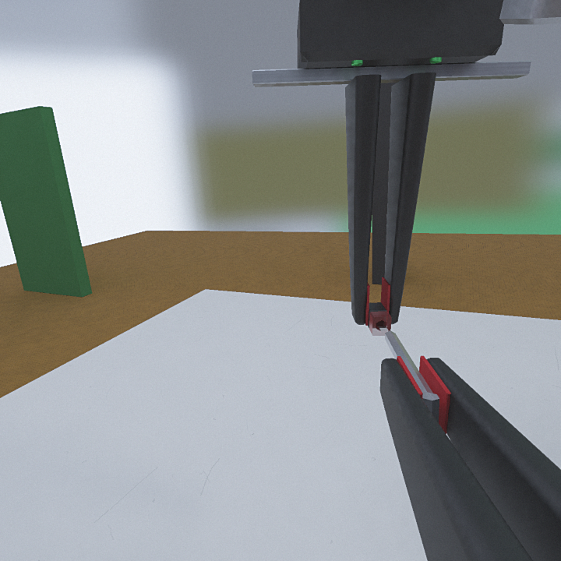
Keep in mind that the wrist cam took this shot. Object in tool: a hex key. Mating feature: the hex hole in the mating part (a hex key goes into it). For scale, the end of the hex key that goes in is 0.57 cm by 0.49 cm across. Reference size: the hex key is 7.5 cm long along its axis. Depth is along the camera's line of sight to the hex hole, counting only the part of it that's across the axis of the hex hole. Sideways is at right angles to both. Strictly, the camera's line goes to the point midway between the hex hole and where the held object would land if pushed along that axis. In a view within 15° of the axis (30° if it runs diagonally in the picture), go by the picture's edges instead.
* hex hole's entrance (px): (381, 326)
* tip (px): (389, 335)
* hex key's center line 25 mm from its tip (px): (399, 353)
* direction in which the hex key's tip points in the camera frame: [0.12, -0.15, 0.98]
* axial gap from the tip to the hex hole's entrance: 18 mm
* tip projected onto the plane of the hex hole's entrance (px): (381, 321)
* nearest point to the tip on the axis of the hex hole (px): (390, 341)
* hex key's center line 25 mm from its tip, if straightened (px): (405, 360)
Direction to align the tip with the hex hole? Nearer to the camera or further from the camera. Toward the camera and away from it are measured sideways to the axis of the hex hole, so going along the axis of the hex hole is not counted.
further
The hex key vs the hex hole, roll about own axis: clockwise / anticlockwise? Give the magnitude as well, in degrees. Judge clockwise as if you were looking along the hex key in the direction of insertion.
0 degrees
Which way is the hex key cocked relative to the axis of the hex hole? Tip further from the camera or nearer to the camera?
further
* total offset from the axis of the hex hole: 3 mm
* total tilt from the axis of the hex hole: 10 degrees
